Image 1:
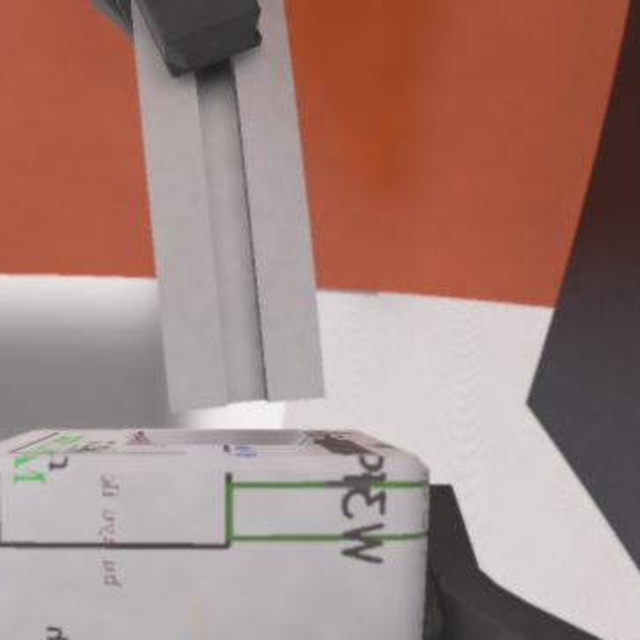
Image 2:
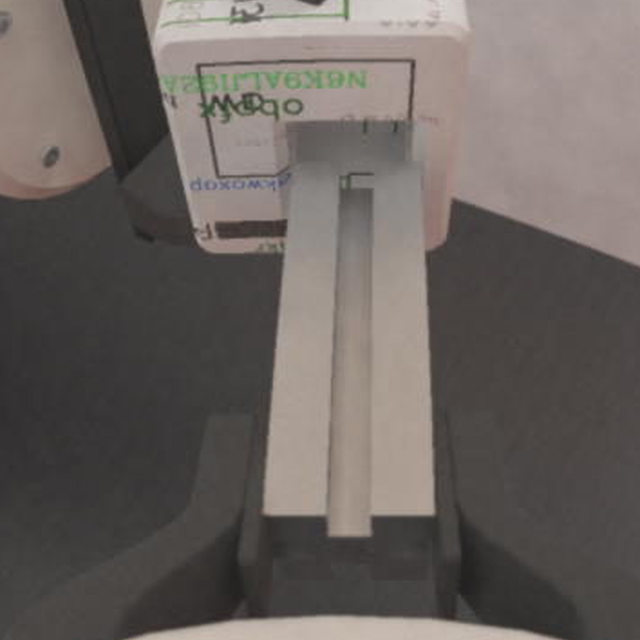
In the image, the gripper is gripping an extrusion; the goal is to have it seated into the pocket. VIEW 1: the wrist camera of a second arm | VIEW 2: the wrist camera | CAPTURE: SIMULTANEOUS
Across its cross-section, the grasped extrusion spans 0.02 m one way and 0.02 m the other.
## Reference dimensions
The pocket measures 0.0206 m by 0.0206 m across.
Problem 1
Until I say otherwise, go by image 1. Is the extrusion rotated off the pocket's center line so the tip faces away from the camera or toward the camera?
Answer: away
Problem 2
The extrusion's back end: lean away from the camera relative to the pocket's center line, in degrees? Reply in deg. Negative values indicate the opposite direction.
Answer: -2
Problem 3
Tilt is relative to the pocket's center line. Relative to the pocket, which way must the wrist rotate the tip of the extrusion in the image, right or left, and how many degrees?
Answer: Left, 6 degrees
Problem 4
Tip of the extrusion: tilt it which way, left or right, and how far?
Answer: 6° to the left
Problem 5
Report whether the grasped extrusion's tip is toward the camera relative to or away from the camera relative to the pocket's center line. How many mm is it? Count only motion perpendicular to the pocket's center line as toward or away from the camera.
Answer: away, 1.3 mm
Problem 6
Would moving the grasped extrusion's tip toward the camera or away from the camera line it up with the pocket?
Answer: toward
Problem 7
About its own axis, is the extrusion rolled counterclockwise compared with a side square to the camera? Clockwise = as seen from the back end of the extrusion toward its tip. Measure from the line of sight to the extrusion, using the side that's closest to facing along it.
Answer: yes
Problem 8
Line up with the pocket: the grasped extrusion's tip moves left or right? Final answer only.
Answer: left
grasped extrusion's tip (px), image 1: (243, 400)
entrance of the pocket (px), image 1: (222, 437)
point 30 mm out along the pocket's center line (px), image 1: (222, 220)
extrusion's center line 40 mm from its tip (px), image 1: (215, 120)
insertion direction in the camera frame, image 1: [0.00, 0.99, 0.12]
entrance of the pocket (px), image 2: (350, 172)
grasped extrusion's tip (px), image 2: (358, 207)
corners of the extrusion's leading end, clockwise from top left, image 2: (293, 162), (420, 161), (416, 248), (302, 248)
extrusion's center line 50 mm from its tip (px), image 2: (352, 470)
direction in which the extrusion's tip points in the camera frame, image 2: [0.01, -0.85, 0.53]
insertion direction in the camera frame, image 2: [-0.01, -0.90, 0.44]
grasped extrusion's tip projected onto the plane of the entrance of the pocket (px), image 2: (357, 185)
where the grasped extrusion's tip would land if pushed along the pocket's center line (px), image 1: (243, 436)
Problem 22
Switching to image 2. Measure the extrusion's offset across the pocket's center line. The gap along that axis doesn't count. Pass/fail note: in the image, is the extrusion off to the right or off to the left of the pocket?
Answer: Off to the right
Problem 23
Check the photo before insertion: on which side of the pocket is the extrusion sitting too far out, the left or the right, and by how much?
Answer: The right, 1.2 mm
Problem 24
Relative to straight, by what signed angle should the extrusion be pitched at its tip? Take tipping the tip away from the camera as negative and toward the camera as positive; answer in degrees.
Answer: +6°
